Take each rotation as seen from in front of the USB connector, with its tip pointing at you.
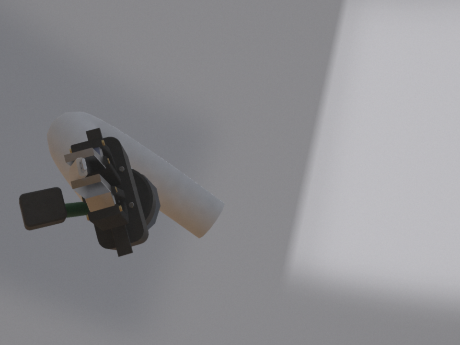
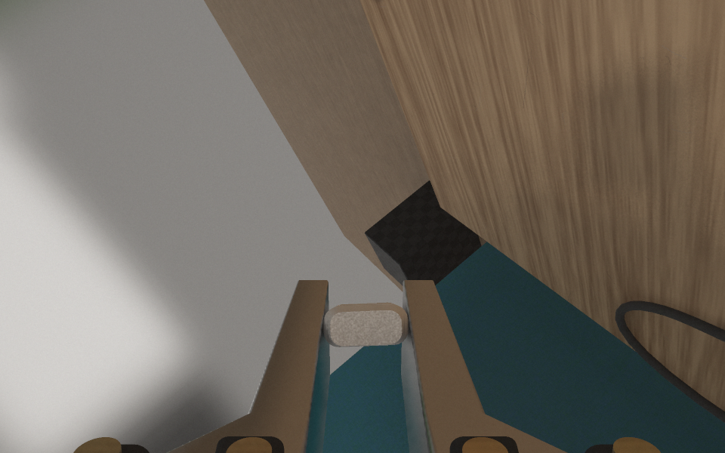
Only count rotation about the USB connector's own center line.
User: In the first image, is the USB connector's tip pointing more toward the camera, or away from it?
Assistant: Toward
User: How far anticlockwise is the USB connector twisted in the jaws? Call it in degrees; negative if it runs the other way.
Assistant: -2
